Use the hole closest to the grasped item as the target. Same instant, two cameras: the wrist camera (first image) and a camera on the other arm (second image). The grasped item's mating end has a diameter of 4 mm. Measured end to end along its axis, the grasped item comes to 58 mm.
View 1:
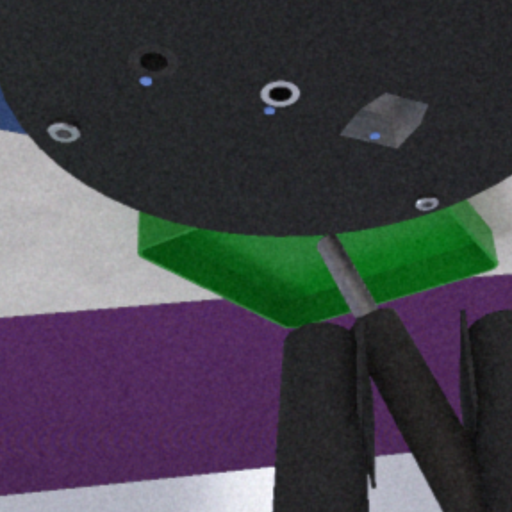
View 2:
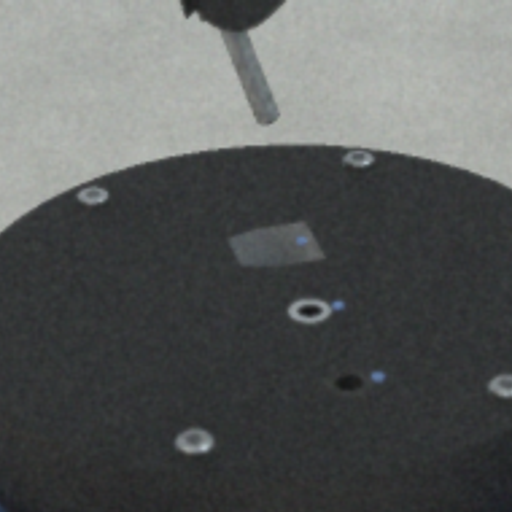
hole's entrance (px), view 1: (280, 93)
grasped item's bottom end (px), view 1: (326, 240)
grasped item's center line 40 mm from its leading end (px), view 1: (440, 445)
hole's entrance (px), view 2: (309, 311)
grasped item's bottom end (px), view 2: (269, 121)
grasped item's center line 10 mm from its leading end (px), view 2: (245, 61)
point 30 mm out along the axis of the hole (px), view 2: (300, 145)
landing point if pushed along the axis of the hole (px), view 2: (281, 302)
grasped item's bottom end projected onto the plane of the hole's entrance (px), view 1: (310, 86)

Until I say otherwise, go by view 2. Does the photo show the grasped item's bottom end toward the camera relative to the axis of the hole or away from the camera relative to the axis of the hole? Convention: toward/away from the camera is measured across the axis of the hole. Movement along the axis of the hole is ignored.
away

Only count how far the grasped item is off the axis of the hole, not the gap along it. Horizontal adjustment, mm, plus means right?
4.8 mm

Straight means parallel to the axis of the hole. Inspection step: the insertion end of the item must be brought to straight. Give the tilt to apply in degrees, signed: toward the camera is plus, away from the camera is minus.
-8.8°

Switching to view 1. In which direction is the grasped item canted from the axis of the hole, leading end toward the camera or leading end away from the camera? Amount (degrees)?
away, 8.7°
